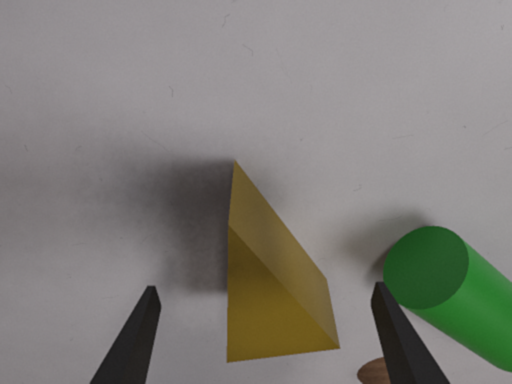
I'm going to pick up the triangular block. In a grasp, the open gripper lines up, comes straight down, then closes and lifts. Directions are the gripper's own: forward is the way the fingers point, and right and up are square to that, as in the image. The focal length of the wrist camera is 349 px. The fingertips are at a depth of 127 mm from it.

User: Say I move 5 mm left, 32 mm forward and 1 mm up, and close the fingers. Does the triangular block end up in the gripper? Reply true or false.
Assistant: true

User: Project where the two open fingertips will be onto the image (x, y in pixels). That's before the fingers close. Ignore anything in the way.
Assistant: [162, 231] and [342, 228]

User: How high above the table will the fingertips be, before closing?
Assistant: 19 mm
